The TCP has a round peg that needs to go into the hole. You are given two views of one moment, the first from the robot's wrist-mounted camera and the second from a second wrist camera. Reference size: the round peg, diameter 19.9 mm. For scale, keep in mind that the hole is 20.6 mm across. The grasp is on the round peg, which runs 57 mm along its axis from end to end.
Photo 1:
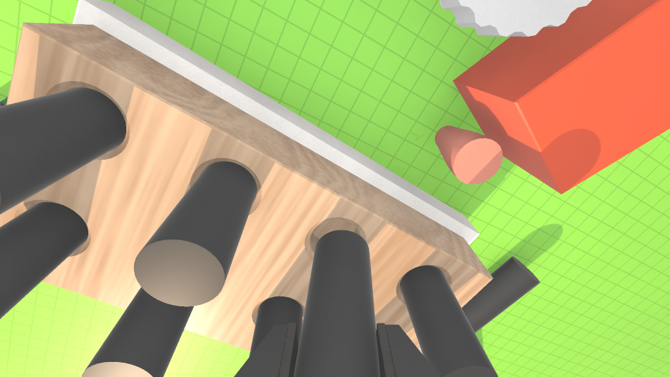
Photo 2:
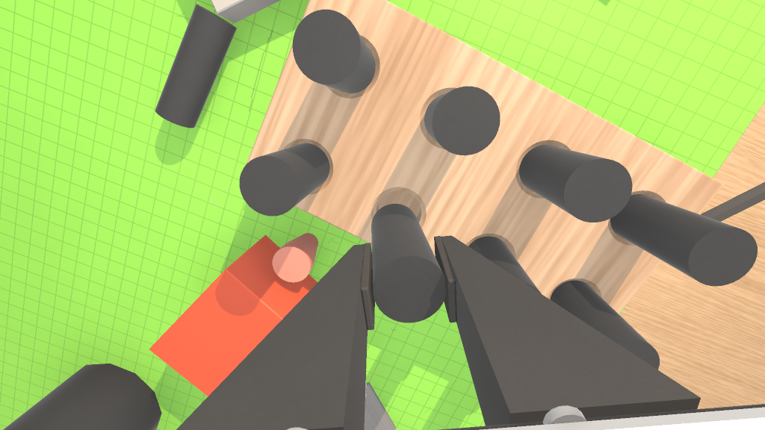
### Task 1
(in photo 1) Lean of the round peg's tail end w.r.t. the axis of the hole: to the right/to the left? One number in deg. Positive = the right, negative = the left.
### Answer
-6
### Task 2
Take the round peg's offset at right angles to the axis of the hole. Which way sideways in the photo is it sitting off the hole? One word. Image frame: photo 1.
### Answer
right
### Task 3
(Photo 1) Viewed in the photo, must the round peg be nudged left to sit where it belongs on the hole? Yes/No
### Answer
Yes
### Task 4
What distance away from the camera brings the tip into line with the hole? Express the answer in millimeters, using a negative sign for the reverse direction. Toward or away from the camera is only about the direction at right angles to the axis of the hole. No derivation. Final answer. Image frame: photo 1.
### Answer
2.6
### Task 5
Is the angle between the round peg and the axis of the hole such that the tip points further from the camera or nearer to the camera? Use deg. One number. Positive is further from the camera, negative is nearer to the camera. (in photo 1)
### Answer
1
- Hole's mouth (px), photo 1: [335, 244]
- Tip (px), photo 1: [342, 252]
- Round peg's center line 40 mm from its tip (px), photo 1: [337, 353]
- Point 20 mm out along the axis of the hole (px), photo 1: [339, 280]
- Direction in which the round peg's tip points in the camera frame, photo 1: [0.05, -0.44, 0.90]
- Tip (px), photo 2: [394, 226]
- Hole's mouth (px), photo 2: [398, 214]
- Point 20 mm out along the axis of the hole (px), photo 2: [397, 227]
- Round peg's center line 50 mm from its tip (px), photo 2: [407, 278]
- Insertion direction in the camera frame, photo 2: [0.07, -0.28, 0.96]
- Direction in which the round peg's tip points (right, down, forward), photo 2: [-0.04, -0.27, 0.96]
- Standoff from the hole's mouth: 9.1 mm
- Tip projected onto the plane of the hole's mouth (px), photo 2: [395, 220]
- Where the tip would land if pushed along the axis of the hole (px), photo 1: [340, 238]
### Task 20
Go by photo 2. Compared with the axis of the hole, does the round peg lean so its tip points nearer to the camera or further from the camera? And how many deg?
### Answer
Further, 1°
